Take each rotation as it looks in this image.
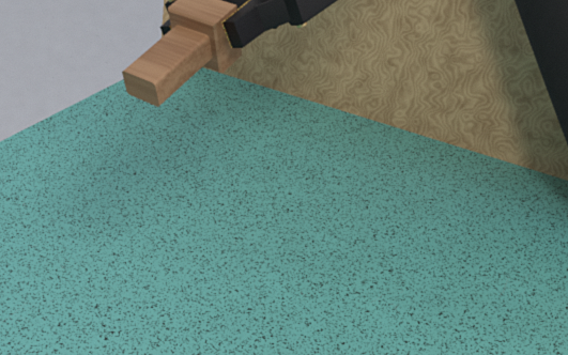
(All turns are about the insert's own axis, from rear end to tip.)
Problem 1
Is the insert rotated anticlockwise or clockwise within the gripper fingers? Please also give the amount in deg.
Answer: Clockwise, 20.0 deg
